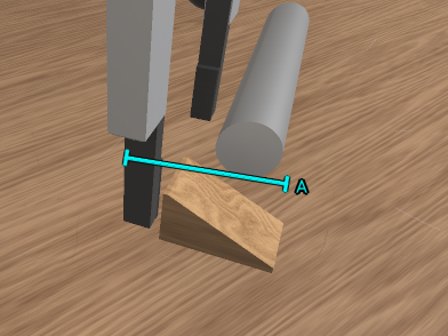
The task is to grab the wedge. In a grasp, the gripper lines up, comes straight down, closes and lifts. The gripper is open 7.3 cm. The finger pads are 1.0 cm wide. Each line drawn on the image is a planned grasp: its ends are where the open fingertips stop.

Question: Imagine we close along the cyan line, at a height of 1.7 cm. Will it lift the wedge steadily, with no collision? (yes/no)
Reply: no
